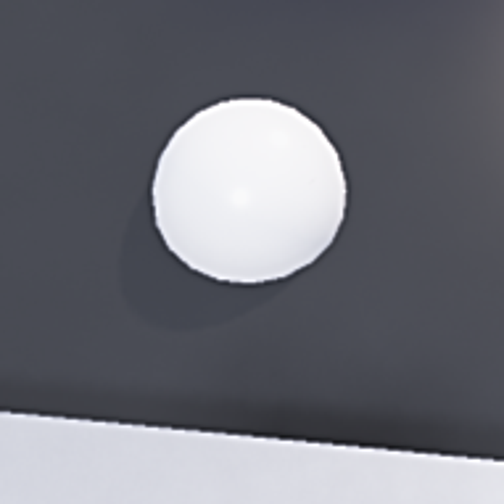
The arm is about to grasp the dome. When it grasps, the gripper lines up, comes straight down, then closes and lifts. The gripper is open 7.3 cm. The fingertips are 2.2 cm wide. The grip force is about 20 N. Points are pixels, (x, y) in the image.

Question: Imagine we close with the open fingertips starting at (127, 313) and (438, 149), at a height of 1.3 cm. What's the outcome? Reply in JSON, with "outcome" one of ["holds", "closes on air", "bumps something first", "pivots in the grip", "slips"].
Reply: {"outcome": "slips"}
